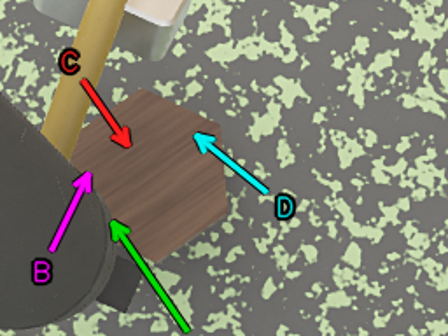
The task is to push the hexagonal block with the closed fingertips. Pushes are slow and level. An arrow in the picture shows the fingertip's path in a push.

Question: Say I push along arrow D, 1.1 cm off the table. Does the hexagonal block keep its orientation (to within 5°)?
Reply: No
